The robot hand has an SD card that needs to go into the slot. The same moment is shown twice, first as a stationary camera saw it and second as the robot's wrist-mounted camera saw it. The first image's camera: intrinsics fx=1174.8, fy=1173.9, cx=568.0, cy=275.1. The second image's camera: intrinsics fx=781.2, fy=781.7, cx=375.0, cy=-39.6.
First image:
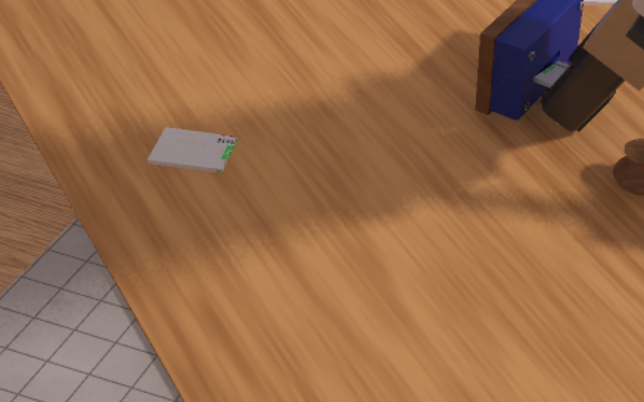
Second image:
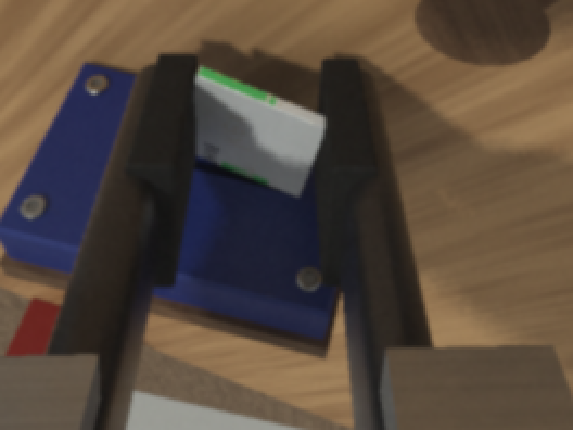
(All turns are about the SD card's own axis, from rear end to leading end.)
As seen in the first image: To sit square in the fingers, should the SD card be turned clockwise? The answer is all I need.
no
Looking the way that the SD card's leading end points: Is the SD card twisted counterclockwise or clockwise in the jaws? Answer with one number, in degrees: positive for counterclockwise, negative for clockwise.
-21
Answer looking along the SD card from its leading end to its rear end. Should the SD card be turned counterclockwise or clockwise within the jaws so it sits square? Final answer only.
clockwise
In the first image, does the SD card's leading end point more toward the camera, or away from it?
away
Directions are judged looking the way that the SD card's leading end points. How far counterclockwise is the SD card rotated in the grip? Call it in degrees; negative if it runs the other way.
-21
